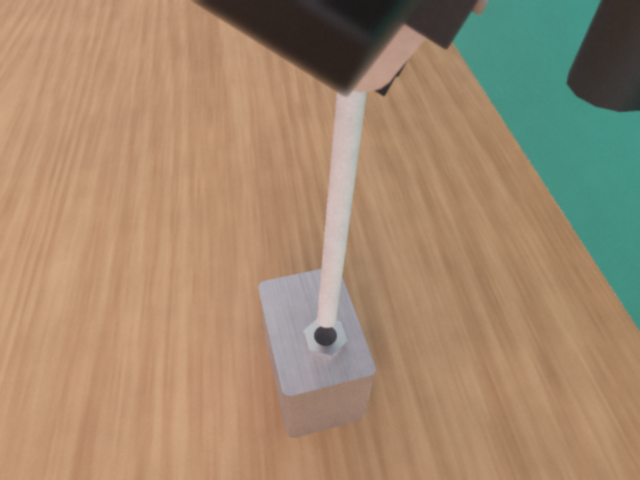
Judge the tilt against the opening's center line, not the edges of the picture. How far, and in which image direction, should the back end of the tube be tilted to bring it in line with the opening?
2° to the left

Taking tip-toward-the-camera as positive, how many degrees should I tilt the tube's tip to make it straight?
-6 degrees

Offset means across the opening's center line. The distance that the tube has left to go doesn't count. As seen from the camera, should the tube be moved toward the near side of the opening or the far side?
near

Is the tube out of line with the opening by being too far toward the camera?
No
